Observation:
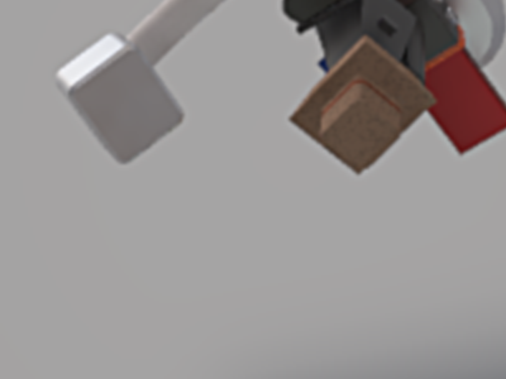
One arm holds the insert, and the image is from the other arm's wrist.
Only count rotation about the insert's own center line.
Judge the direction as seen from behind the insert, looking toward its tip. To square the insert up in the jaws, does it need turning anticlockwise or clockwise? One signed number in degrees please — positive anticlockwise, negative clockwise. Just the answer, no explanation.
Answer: +13

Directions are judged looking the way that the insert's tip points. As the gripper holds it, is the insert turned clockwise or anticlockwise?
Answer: clockwise
